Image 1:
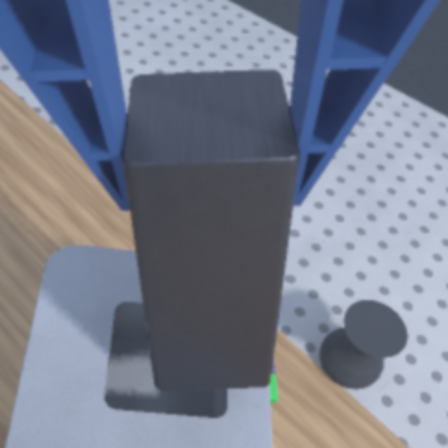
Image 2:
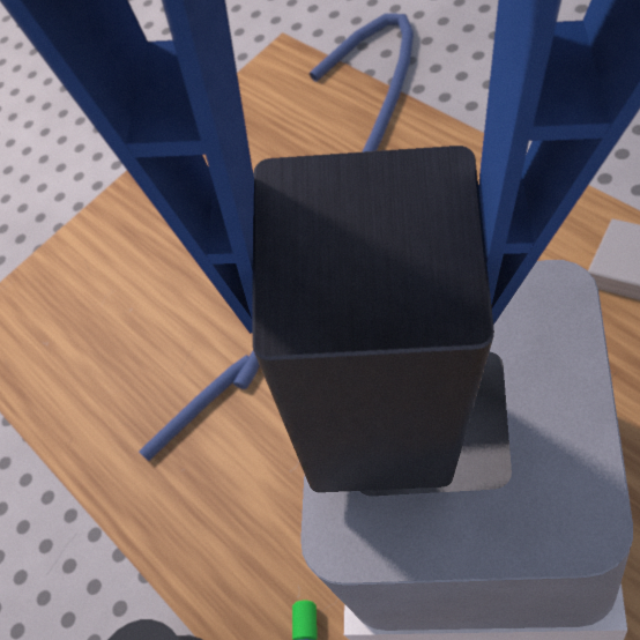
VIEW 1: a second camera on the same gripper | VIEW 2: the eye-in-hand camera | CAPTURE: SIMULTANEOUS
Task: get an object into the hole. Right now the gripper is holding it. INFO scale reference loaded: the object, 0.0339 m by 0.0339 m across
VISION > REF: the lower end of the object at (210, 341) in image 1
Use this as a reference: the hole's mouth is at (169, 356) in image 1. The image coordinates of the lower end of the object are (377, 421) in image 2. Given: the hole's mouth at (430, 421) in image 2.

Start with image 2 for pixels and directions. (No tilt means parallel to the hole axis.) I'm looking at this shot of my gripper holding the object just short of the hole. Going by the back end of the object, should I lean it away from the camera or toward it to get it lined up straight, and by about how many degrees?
Away from the camera, 10.3°
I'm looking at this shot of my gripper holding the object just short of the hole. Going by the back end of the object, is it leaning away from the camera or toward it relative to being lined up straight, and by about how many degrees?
Toward the camera, 10.3°
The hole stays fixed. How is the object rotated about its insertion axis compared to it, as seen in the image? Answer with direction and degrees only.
counterclockwise 2.3 degrees
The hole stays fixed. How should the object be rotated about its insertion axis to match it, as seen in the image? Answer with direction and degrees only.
clockwise 2.3 degrees
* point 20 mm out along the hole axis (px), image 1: (176, 325)
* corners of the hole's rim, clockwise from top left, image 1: (115, 300), (227, 311), (227, 419), (102, 408)
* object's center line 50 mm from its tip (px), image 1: (209, 221)
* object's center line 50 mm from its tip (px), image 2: (372, 334)
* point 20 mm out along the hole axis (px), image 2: (418, 383)
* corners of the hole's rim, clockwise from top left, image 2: (358, 363), (502, 350), (512, 488), (355, 497)
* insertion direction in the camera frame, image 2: [0.24, 0.45, 0.86]
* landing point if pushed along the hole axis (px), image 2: (383, 434)
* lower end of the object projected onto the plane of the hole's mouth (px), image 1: (206, 352)
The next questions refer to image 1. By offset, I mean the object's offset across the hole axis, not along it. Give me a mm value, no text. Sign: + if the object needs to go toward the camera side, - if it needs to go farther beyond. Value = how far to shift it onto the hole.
5
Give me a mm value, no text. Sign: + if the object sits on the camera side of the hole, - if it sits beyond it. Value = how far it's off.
-5
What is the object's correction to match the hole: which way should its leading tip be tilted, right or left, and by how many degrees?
Left, 11.4 degrees
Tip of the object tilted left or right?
Right
